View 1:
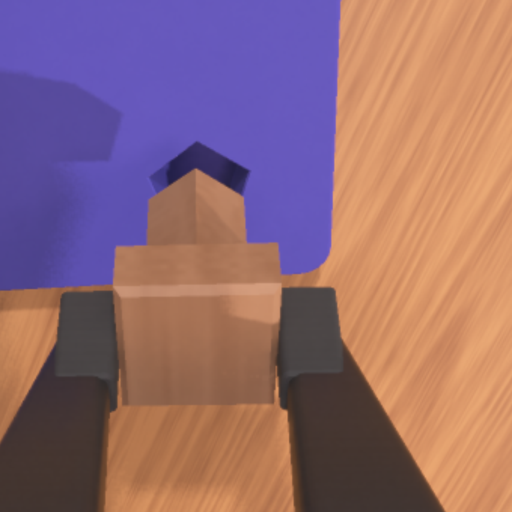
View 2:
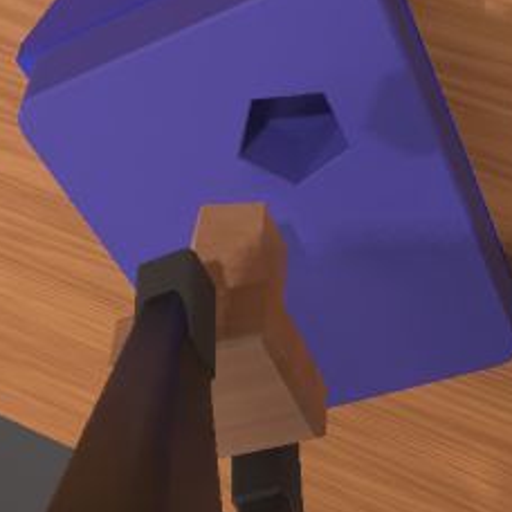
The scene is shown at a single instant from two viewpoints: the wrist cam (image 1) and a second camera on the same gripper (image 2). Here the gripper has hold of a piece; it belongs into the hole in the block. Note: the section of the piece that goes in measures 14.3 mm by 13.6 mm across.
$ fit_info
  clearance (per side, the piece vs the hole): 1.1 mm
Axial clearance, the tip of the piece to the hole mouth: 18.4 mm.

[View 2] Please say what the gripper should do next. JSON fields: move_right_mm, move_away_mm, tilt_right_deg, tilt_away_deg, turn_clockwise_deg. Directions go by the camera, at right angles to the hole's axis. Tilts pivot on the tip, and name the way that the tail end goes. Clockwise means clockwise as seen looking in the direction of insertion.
{"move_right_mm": 6.8, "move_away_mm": -3.9, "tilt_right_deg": 0, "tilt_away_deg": 0, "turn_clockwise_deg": -3}
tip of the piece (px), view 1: (196, 211)
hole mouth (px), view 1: (199, 189)
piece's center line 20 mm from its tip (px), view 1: (196, 293)
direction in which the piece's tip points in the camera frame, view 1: [0.04, -0.72, 0.69]
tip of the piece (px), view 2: (236, 237)
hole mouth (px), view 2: (292, 138)
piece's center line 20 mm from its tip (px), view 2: (225, 337)
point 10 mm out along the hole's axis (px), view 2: (289, 181)
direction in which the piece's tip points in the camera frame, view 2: [0.12, -0.80, 0.59]
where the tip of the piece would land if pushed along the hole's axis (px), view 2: (245, 157)
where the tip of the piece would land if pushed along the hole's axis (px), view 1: (196, 148)
